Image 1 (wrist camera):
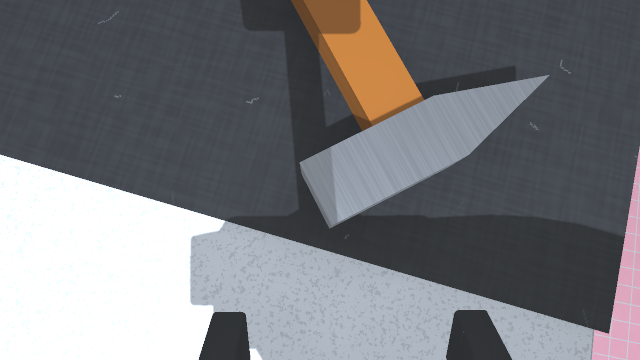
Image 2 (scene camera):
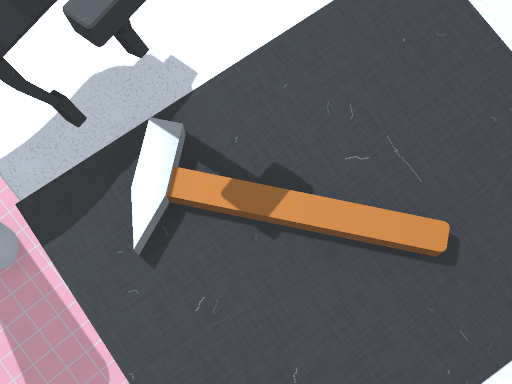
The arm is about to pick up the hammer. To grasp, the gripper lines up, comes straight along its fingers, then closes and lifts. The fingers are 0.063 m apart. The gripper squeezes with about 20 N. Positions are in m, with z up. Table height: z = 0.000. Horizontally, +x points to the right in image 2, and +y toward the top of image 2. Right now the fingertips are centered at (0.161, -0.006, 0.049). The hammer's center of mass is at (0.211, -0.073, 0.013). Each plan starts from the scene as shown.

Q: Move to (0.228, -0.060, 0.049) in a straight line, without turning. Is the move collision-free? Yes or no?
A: Yes

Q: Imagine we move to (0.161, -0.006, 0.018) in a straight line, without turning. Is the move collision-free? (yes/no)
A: yes

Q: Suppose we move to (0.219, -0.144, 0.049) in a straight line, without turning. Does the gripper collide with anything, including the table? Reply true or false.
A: false
